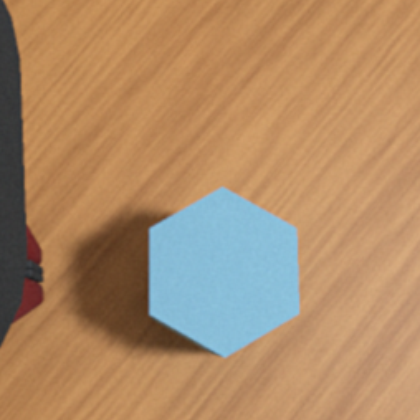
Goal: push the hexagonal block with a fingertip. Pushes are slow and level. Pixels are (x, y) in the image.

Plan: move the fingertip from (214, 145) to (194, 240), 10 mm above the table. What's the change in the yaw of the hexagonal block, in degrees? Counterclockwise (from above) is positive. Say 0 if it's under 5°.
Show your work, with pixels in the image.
In the image, it goes mostly down.
The center of mass is at (217, 278). Projected to the push's height, it's at (214, 281).
The push's line passes left of the center of mass.
Pushing down, left of the center of mass, turns it counterclockwise.
Answer: 19
